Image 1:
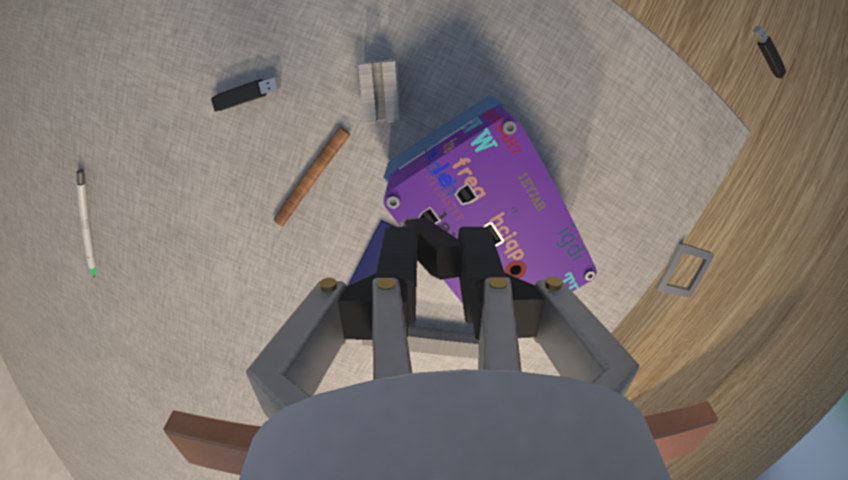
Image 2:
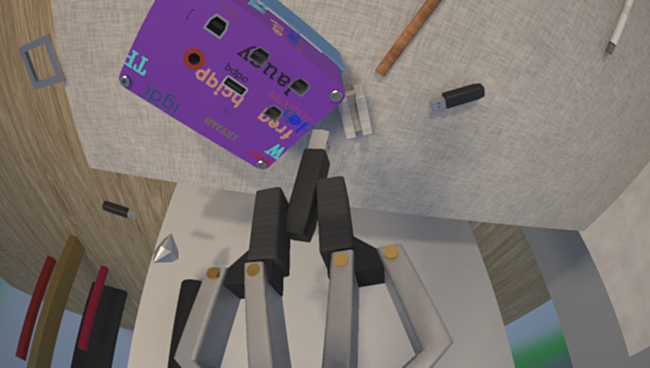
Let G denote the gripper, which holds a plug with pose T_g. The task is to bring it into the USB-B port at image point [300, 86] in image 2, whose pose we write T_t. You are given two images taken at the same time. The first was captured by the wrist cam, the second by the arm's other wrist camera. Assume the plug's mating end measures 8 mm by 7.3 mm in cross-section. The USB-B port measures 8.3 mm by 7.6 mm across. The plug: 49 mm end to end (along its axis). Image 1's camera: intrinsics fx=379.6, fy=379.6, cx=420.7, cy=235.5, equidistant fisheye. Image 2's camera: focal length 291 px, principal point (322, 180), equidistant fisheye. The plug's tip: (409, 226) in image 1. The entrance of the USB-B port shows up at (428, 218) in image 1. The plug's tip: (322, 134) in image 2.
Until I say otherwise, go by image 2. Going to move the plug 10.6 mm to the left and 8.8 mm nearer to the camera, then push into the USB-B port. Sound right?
Not yet. Swing the plug's rear end 13.7° to the right and 15.8° nearer to the camera, pivoting on its leading end. Twist it 34.4° anticlockwise, as seen from its rear end. Then make that move, and slide it straight in.
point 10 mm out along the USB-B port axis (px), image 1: (428, 226)
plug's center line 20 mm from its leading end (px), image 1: (422, 238)
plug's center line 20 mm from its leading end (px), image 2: (313, 171)
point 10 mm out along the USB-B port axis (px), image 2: (299, 95)
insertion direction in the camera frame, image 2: [-0.05, -0.72, 0.69]
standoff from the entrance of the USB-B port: 31.7 mm
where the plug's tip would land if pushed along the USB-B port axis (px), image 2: (320, 100)
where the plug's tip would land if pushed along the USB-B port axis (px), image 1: (411, 198)
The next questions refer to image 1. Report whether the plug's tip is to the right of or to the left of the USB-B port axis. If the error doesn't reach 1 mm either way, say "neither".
left
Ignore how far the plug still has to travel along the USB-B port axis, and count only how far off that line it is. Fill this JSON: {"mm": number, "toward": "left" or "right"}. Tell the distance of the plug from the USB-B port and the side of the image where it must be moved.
{"mm": 8.8, "toward": "right"}
